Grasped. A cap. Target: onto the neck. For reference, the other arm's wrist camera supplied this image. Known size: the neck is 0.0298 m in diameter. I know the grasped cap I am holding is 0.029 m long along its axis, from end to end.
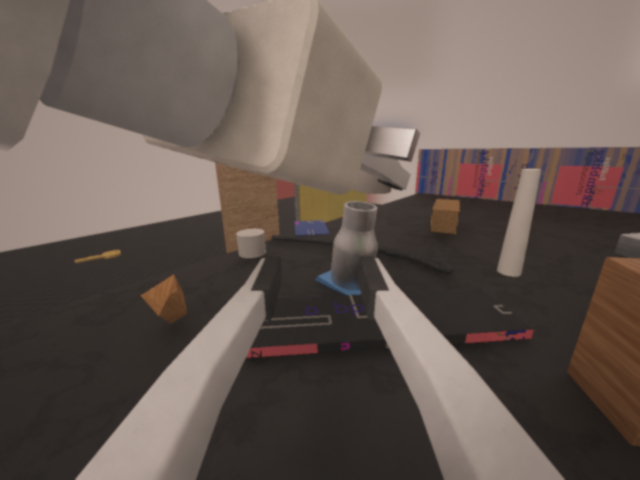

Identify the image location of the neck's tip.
(360, 205)
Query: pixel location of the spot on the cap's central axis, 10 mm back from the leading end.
(372, 177)
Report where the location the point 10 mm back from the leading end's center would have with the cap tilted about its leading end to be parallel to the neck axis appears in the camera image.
(372, 177)
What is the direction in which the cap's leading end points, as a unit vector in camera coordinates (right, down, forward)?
[-0.06, 0.92, 0.38]
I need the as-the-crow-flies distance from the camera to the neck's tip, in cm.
25.4 cm
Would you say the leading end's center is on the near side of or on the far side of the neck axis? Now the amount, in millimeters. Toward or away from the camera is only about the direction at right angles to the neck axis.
Unclear from this view: somewhere between 12.0 mm to the near side and 2.0 mm to the far side. I'd look again from closer, or from another side.
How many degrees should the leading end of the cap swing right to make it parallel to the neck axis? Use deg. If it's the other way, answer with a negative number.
-1
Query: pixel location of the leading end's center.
(370, 189)
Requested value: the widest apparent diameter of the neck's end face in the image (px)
32 px
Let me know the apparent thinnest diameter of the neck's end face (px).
9 px
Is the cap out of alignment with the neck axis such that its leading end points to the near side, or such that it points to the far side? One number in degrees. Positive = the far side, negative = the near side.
-2
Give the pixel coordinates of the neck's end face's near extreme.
(359, 210)
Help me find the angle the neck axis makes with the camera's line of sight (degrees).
74°
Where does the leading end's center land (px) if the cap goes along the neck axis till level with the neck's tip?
(367, 208)
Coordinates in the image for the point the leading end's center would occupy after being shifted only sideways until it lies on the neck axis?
(363, 187)
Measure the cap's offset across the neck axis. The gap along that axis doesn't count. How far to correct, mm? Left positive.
6.5 mm
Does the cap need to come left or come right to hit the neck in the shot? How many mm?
Left, 6.5 mm
